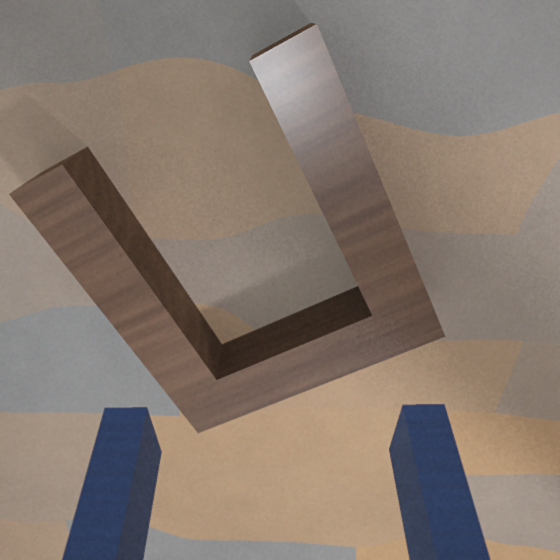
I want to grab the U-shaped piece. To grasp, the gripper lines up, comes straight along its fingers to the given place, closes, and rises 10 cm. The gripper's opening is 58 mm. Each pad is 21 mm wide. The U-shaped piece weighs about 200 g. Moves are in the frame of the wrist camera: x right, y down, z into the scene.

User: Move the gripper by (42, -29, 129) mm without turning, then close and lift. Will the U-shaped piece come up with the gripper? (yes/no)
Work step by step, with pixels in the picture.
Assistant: Open fingertips: (304, 294) and (419, 294)
Their height above the table: 14 mm
Way in: a finger hits the U-shaped piece at (424, 337).
Answer: no

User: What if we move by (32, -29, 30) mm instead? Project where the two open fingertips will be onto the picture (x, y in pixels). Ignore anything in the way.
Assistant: (287, 303) and (478, 301)

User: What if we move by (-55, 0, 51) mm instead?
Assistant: (32, 385) and (201, 383)

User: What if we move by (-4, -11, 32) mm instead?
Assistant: (168, 362) and (357, 361)
